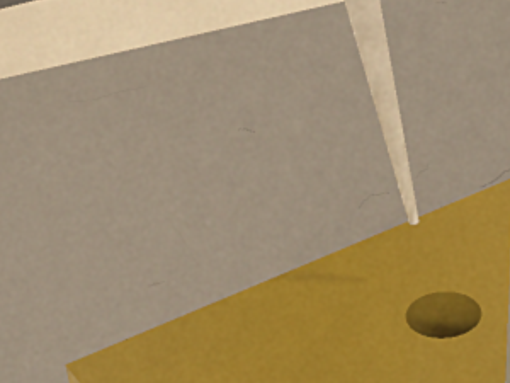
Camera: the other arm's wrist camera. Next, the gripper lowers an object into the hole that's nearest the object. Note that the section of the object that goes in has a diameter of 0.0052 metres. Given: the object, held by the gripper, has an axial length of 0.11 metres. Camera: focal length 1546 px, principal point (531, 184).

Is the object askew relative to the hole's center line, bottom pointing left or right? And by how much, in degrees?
right, 8°
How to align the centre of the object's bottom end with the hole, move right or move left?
right
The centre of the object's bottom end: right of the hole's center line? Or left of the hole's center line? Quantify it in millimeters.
left, 3 mm
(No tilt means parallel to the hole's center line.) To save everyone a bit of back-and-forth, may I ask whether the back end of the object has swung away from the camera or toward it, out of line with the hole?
Away
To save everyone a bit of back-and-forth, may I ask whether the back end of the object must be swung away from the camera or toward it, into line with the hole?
Toward
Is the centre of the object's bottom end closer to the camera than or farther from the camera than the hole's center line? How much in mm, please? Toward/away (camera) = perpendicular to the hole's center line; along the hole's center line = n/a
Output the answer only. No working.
farther, 6 mm
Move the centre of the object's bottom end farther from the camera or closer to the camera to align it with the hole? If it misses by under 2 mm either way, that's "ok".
closer
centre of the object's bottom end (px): (414, 222)
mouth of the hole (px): (443, 314)
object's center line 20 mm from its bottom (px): (374, 53)
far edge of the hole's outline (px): (442, 291)
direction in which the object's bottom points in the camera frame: [0.16, 0.85, 0.50]
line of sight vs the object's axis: 59°
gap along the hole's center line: 8 mm
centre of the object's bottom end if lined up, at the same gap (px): (440, 252)
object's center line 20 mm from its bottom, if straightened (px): (403, 54)
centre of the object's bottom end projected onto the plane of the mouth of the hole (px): (417, 282)
